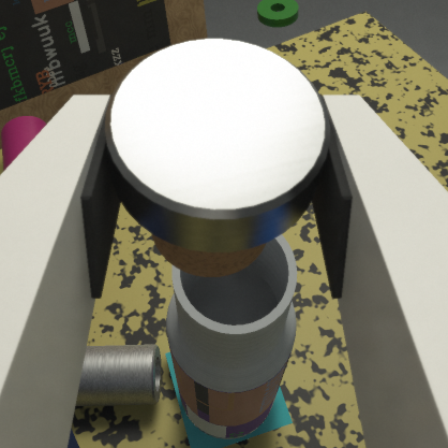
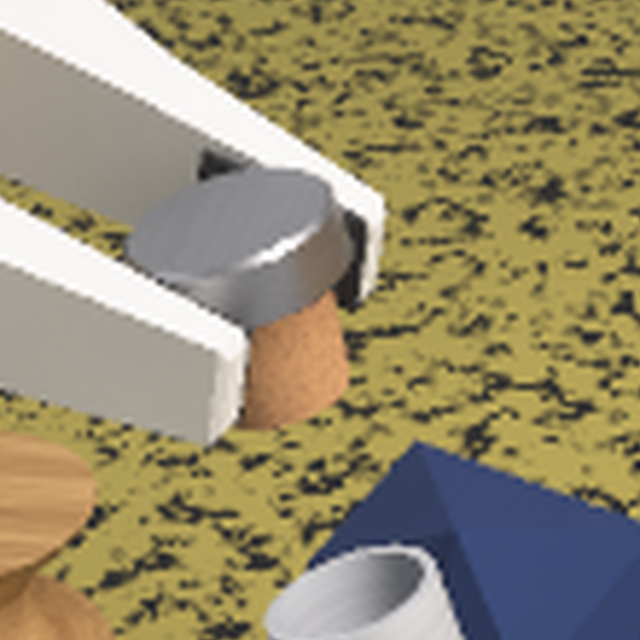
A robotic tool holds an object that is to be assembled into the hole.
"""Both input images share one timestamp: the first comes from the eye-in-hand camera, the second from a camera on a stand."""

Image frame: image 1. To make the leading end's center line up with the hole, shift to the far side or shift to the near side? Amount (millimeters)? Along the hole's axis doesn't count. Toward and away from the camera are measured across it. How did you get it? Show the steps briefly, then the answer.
Image 1: leading end at (210, 221), hole at (234, 270)
Image 2: leading end at (282, 391), hole at (350, 594)
Let g be the gap along the axis, d the offset away from image 1's camera, and s the offset to the right in image 1
s ≈ -5.2 mm
In image 1 it looks 8.5 mm out along the axis: 0.34 g + 0.94 d + 0.04 s = 8.5
In image 2 it looks 33.4 mm out along the axis: 0.9 g - 0.3 d - 0.32 s = 33.4
Solving: g = 34.2 mm, d = -3.1 mm
=> Far side, 3.1 mm
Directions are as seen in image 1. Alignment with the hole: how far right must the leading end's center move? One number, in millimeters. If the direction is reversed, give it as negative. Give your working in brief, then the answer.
Leading end at (210, 221), hole at (234, 270)
Gap along the axis ≈ 34.2 mm
Pushed straight in, it lands at (211, 283)
Its miss has a component of 22.8 px left
Scale that way ≈ 4.4 px/mm
Offset = 22.8 / 4.4 = 5.2 mm
=> +5.2
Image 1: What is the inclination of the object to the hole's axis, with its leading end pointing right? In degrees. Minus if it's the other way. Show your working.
Leading end at (210, 221)
30 mm back along its center line: (217, 123)
If it were straight, that would be at (208, 139)
The difference has a component of 8.7 px right
At about 6.63 px/mm, that's 8.7 / 6.63 = 1.3 mm
Its tail end leans asin(1.3 / 30) = 2° that way, so its leading end points left
=> -2
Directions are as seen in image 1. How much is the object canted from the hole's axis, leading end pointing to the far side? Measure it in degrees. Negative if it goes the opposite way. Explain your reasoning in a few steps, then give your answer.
If it were straight, the object would be seen about 24° from end-on
It's seen about 29° from end-on
Its tail end leans 29 - 24 = 5° to the far side, so its leading end points to the near side
=> -5
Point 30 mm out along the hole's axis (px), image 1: (237, 215)
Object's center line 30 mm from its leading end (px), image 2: (230, 227)
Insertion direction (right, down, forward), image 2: [0.30, 0.90, 0.31]
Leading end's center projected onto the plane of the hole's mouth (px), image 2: (351, 576)
